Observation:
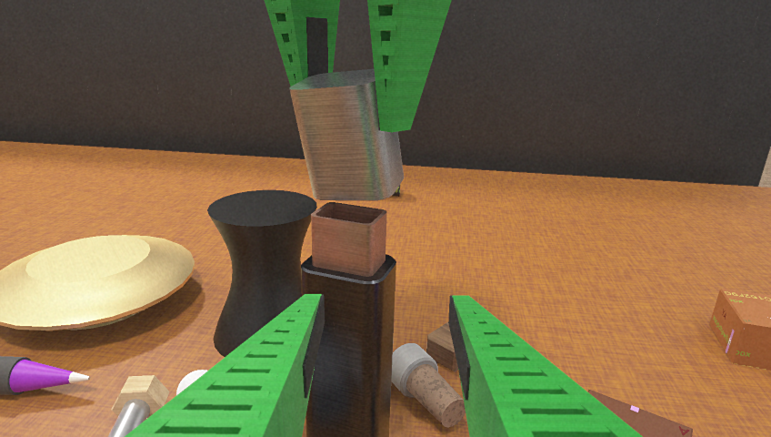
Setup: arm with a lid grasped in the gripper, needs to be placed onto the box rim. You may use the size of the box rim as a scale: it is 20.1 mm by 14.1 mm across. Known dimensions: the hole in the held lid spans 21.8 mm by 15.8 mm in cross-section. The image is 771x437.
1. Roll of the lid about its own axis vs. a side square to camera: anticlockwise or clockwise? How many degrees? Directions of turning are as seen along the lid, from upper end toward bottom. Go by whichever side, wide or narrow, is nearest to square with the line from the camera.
24° clockwise

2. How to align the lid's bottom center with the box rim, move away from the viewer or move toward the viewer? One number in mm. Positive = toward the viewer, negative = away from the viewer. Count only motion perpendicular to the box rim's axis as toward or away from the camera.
9.8

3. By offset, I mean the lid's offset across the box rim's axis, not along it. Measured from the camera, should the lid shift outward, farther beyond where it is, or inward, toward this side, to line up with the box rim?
Inward

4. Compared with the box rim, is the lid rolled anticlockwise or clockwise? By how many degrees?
1° anticlockwise

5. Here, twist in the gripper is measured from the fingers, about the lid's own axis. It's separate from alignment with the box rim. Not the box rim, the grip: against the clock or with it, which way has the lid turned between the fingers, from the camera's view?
against

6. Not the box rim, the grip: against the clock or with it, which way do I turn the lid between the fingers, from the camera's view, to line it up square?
with

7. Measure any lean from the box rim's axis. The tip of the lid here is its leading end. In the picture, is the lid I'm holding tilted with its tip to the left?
No

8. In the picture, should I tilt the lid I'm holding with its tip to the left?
Yes

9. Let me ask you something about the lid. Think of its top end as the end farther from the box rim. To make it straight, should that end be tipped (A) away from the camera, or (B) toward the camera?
A

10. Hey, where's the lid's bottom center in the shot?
(359, 186)

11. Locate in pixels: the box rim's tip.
(349, 212)

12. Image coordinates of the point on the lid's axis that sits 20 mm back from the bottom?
(348, 125)

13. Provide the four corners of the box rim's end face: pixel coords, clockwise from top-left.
(308, 215), (329, 201), (388, 210), (372, 226)

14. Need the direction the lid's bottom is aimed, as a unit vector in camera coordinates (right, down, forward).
[0.14, 0.88, 0.45]

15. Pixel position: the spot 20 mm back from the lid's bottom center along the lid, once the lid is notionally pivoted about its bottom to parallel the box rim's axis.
(359, 123)

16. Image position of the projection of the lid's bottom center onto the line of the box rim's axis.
(349, 196)

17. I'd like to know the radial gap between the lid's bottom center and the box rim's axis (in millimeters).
10.3
